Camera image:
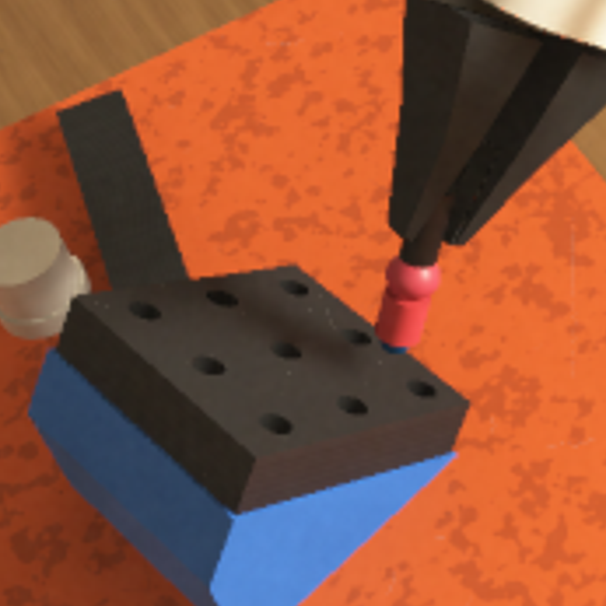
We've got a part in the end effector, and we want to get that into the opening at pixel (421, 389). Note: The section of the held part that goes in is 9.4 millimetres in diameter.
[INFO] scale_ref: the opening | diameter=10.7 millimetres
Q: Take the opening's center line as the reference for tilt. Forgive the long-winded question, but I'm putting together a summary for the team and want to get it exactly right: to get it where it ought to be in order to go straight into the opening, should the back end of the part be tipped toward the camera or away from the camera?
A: Away
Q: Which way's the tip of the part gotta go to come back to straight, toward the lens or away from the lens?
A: Toward
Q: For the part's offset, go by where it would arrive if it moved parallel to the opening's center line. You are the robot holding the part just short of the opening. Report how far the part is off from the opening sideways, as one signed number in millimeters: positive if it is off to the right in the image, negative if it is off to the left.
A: -13 mm
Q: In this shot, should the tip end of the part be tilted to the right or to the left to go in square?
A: It should be tilted to the left.
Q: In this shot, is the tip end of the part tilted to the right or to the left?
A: It's tilted to the right.
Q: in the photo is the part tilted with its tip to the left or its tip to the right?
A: right
